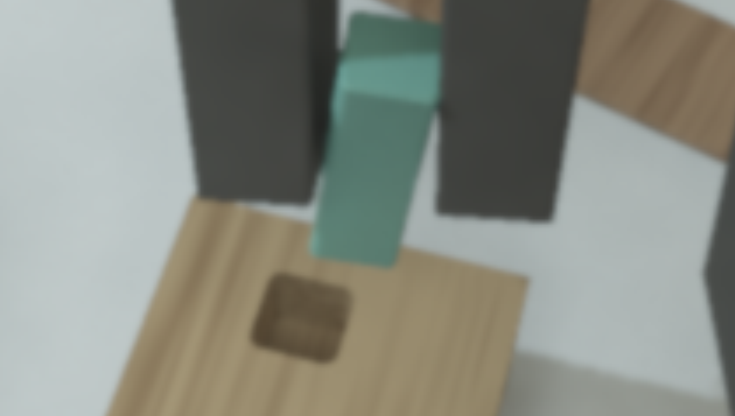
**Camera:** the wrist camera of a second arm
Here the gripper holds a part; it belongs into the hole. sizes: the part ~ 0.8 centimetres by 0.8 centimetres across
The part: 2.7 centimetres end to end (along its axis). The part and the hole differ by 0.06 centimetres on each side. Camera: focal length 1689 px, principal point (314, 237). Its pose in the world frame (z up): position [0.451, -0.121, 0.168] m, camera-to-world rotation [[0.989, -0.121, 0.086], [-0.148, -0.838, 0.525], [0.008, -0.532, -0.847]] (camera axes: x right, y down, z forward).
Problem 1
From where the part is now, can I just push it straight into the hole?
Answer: No. Swing the part's tail end 5 deg left, pivoting on its leading end. Turn it 9 deg clockwise, as seen from its tail end. Shift the part 4.9 mm left. Then slide it straight in.
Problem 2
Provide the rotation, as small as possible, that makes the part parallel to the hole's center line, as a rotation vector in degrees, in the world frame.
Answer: [-2, -4, 0]
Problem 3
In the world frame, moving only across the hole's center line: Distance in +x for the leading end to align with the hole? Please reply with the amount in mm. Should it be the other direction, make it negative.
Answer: -4.8
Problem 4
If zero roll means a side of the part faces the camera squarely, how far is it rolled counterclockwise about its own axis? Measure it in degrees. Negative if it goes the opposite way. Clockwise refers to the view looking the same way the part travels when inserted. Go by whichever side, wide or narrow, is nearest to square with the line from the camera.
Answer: 4
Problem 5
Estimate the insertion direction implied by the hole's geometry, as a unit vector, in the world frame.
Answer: [0.00, 0.00, -1.00]
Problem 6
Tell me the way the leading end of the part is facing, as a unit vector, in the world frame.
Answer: [-0.08, 0.04, -1.00]
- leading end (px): (356, 228)
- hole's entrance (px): (302, 317)
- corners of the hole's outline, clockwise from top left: (272, 268), (358, 290), (334, 367), (245, 344)
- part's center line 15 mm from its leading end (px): (376, 136)
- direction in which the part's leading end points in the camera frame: [-0.09, 0.51, 0.86]
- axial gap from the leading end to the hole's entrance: 16.8 mm
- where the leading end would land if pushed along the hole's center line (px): (351, 318)
